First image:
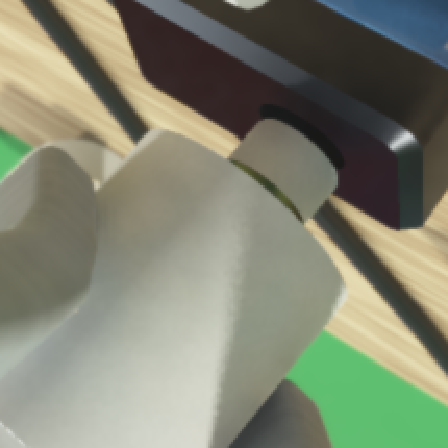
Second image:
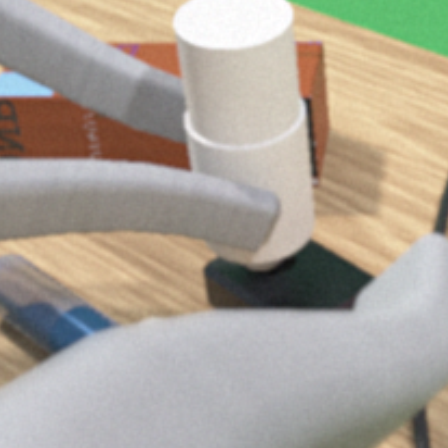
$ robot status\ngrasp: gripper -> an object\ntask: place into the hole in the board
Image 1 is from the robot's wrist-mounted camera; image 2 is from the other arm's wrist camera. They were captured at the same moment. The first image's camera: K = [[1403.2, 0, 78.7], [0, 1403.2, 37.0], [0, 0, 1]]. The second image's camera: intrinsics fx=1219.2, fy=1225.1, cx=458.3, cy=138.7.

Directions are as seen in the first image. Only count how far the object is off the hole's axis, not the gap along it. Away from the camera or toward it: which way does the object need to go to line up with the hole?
away
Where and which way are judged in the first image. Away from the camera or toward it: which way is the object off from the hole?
toward
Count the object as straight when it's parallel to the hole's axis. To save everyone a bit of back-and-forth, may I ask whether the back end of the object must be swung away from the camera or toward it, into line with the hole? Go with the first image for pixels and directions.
Away
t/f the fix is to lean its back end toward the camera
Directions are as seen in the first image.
false
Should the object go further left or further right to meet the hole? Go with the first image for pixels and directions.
left
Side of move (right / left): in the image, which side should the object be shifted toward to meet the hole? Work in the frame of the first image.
Left
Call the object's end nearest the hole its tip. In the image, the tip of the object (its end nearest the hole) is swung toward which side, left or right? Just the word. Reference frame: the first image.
right
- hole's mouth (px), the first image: [301, 136]
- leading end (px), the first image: [299, 151]
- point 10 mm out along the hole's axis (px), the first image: [246, 213]
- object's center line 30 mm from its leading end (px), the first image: [105, 379]
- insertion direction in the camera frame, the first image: [0.60, -0.75, 0.27]
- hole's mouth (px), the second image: [273, 261]
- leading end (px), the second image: [262, 255]
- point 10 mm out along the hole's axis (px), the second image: [269, 226]
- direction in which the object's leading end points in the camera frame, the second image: [0.00, 0.81, 0.59]
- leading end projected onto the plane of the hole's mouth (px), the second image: [263, 263]
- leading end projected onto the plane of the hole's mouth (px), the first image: [311, 135]
